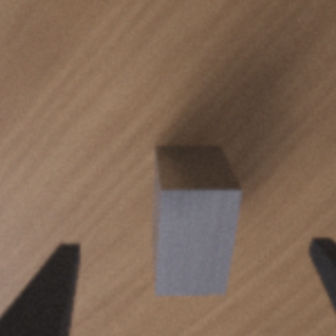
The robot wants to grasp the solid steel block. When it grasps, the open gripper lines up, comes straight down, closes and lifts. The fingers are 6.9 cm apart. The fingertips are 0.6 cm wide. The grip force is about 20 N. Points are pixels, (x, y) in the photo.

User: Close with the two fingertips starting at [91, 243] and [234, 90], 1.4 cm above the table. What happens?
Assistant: It slips out as the fingers close.
